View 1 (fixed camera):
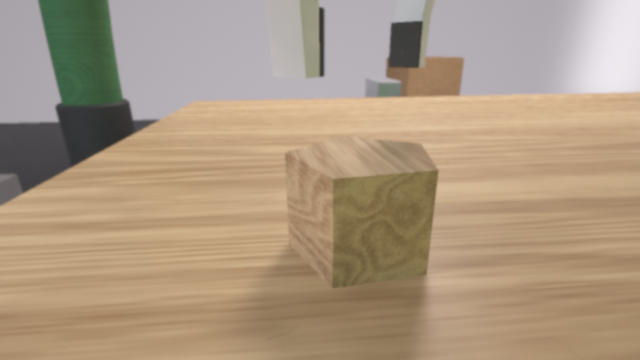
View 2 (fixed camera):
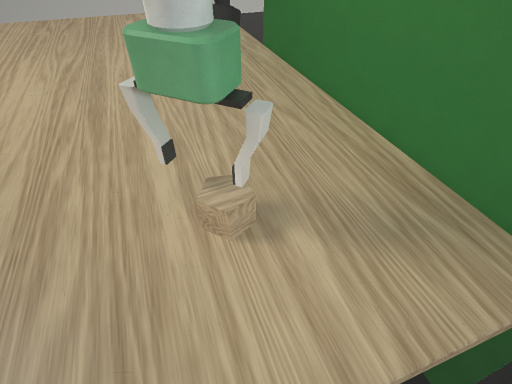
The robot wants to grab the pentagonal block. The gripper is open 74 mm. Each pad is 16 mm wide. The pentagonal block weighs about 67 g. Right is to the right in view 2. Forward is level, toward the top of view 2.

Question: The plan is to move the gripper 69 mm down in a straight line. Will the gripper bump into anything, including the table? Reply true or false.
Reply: true
